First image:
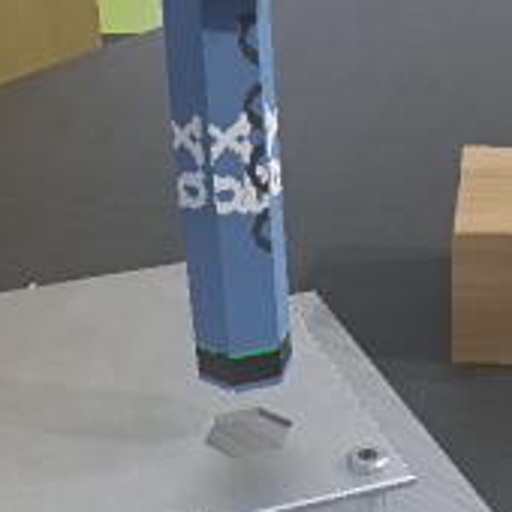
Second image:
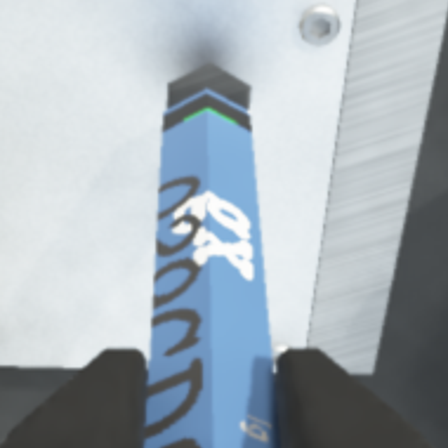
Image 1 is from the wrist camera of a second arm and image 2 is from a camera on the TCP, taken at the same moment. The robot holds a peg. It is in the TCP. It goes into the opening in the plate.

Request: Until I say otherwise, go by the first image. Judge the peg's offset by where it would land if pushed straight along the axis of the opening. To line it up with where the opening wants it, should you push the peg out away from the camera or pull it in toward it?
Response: Pull in
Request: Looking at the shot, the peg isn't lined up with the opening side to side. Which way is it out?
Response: Right
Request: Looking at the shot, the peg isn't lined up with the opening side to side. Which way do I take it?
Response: Left
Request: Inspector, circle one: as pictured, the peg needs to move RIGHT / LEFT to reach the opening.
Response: Left
